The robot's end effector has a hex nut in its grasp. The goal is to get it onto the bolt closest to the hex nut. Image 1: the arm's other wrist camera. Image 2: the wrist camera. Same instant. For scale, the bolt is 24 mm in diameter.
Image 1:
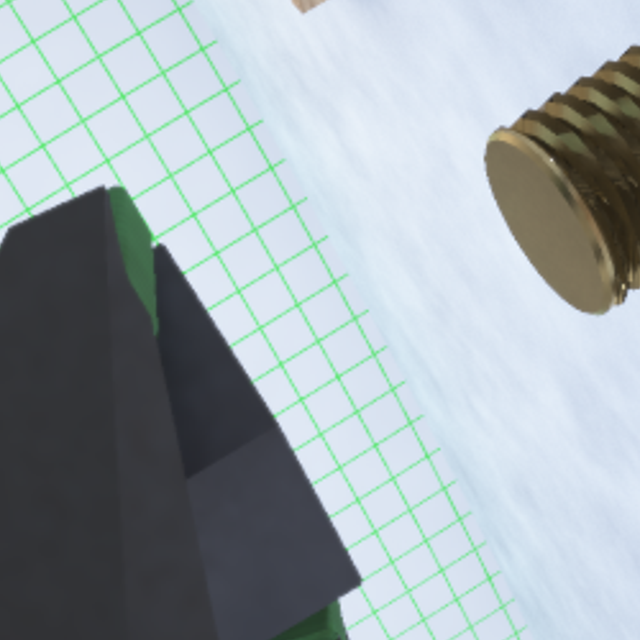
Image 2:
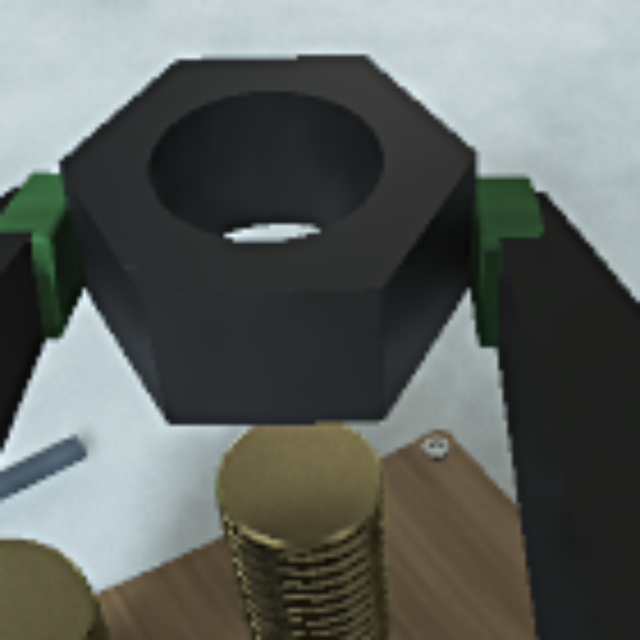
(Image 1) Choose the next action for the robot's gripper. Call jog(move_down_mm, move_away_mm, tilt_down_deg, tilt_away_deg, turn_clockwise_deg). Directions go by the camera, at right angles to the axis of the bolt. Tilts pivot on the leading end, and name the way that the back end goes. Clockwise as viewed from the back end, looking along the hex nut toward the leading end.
jog(-0.1, 0.1, 1, 0, 0)
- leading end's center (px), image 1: (256, 407)
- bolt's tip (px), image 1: (542, 227)
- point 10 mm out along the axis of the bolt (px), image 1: (468, 274)
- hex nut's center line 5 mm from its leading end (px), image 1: (215, 431)
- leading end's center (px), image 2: (277, 295)
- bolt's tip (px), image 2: (299, 476)
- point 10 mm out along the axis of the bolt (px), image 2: (293, 433)
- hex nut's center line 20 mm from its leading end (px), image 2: (266, 163)
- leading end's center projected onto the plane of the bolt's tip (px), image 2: (299, 476)
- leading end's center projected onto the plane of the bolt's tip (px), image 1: (542, 228)

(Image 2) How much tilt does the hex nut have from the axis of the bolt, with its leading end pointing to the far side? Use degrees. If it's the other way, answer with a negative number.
0
